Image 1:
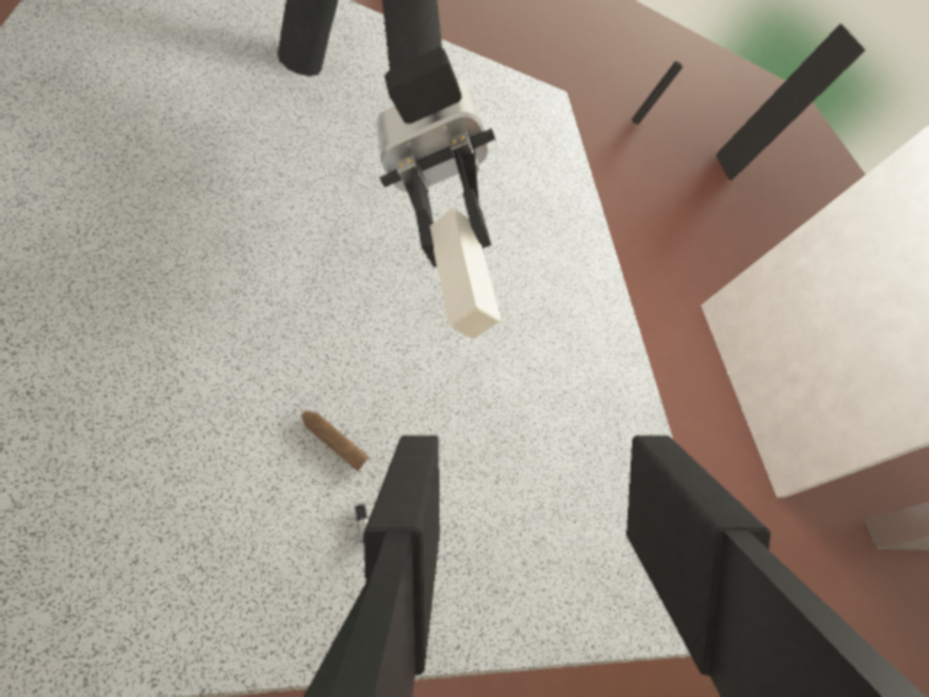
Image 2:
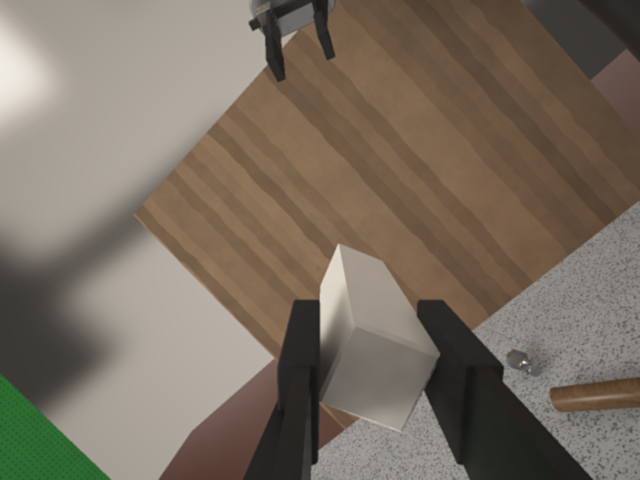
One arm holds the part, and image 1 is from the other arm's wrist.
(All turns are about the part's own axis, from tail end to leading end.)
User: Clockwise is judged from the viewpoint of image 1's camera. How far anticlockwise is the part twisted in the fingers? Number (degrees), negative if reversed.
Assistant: 22

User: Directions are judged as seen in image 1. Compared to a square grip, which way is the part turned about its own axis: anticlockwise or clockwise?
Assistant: Anticlockwise
